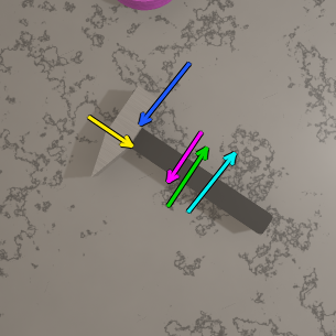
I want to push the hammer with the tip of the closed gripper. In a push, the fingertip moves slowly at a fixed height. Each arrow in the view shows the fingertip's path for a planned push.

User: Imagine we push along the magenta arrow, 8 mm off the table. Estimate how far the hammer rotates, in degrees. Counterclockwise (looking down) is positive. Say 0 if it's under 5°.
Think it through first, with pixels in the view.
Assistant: The push goes from [200, 132] to [168, 181].
In the view, it goes mostly down.
The center of mass is at [134, 132].
The push's line passes right of the center of mass.
Pushing down, right of the center of mass, turns it clockwise.
Answer: -36
